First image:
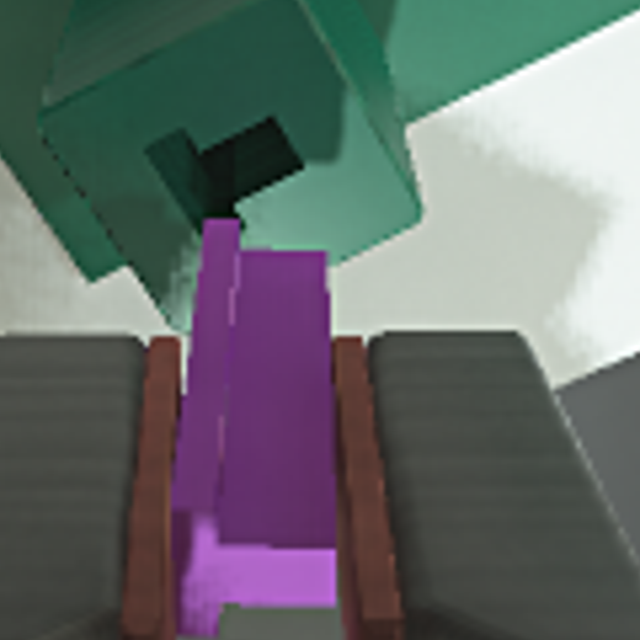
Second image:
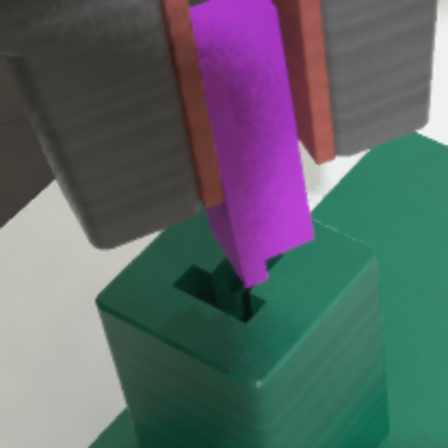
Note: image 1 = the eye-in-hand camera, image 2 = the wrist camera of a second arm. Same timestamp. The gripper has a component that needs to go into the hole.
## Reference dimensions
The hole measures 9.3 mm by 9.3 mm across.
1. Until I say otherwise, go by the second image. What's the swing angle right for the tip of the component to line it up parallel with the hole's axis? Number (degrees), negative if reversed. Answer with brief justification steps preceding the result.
Tip at (267, 242)
20 mm back along its center line: (236, 90)
If it were straight, that would be at (242, 83)
The difference has a component of 7.5 px left
At about 11.86 px/mm, that's 7.5 / 11.86 = 0.6 mm
Its back end leans asin(0.6 / 20) = 2° that way, so its tip points right
=> -2

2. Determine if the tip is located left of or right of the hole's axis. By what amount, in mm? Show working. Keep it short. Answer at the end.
Tip at (267, 242), hole at (237, 274)
Gap along the axis ≈ 7.3 mm
Pushed straight in, it lands at (275, 292)
Its miss has a component of 34.4 px right
Scale that way ≈ 10.11 px/mm
Offset = 34.4 / 10.11 = 3.4 mm
=> Right, 3.4 mm

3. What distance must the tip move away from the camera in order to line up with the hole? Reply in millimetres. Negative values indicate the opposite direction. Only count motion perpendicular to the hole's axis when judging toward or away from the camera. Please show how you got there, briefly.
The second image: tip at (267, 242), hole at (237, 274)
The first image: tip at (266, 272), hole at (232, 171)
Let g be the gap along the axis, d the offset away from the second image's camera, and s the offset to the right in the second image
s ≈ 3.4 mm
In the second image it looks 2.5 mm out along the axis: 0.67 g + 0.74 d - 0.01 s = 2.5
In the first image it looks 6.8 mm out along the axis: 0.44 g - 0.86 d + 0.24 s = 6.8
Solving: g = 7.3 mm, d = -3.2 mm
=> 3.2

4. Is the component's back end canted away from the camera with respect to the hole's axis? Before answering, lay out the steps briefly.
Tip at (267, 242)
20 mm back along its center line: (236, 90)
If it were straight, that would be at (242, 83)
The difference has a component of 5.6 px toward the camera
At about 7.84 px/mm, that's 5.6 / 7.84 = 0.7 mm
Its back end leans asin(0.7 / 20) = 2° that way, so its tip points away from the camera
=> No

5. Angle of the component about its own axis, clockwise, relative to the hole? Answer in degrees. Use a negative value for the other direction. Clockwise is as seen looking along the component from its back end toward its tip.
29

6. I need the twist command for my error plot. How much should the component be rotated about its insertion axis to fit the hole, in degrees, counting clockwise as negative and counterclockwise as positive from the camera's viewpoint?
29°

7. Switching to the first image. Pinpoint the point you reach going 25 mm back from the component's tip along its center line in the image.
(255, 527)

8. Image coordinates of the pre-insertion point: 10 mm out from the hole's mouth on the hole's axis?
(231, 239)

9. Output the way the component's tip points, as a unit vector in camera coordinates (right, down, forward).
[0.06, -0.42, 0.90]

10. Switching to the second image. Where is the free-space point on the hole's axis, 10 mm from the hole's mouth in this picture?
(224, 204)

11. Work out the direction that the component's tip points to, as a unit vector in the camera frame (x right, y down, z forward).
[0.03, 0.60, 0.80]

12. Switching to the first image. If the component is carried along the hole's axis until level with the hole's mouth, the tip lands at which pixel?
(265, 221)
